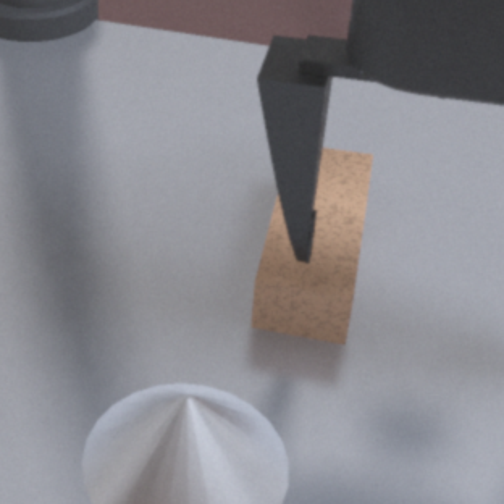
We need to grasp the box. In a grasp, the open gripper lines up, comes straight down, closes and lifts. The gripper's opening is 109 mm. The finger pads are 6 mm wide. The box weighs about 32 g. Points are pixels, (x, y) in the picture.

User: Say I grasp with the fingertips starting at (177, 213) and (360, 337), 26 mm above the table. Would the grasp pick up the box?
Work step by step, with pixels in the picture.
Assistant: Way in: clear.
The fingers overlap it by 2 mm from their tips.
They meet a corner or a slope.
That's too steep for friction to hold.
Answer: No
